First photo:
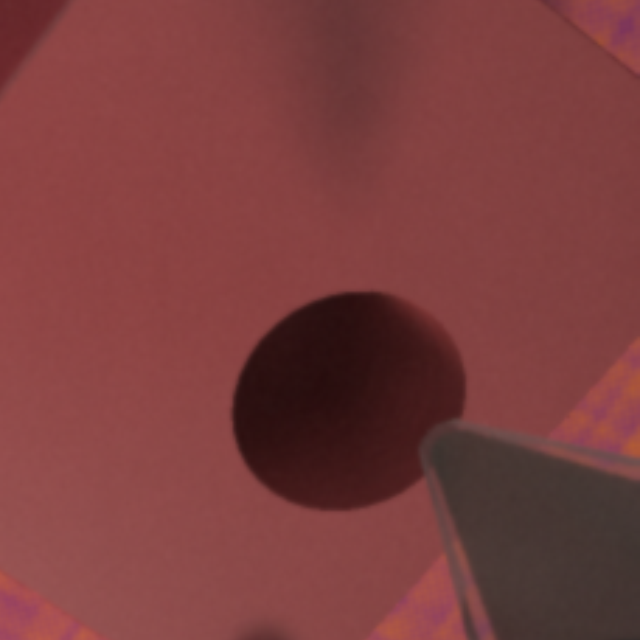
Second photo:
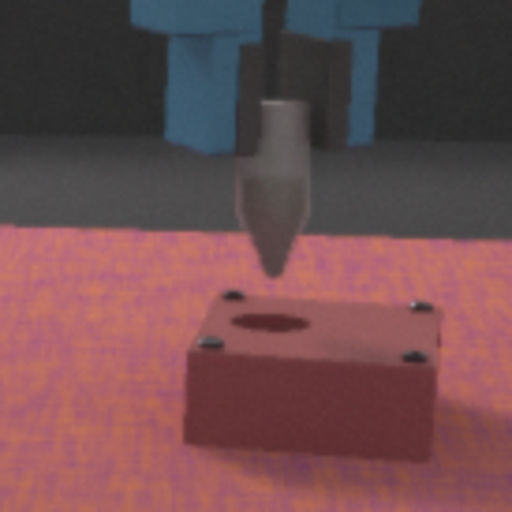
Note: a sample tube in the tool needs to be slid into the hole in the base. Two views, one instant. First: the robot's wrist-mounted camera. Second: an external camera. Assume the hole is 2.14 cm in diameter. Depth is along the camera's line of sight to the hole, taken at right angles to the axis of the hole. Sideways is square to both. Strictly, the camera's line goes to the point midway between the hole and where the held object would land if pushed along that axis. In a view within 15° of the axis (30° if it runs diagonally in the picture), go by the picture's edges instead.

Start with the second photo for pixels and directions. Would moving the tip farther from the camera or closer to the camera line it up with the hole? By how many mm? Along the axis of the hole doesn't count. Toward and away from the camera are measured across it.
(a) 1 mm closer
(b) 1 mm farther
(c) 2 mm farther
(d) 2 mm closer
c
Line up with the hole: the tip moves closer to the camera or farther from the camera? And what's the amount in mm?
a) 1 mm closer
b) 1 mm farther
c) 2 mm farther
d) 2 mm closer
c
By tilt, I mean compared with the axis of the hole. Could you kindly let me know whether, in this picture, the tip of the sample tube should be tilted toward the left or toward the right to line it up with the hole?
The tip should be tilted toward the left.
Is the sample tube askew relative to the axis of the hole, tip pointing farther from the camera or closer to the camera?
closer
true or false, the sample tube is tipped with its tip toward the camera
true
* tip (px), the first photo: (449, 445)
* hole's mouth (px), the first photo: (348, 403)
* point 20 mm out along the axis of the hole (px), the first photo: (504, 509)
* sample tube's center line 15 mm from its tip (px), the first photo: (590, 569)
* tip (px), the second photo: (273, 278)
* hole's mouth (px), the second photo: (270, 322)
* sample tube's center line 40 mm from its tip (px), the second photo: (272, 126)
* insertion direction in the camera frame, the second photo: [0.00, 0.97, 0.24]
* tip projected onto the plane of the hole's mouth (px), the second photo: (271, 324)
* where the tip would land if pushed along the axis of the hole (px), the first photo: (359, 387)
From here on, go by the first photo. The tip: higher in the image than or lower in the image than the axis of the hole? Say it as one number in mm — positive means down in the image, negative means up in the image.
-2
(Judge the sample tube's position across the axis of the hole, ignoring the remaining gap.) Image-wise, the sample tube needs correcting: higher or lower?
Lower
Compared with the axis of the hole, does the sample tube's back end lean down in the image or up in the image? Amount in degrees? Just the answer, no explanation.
down, 7°
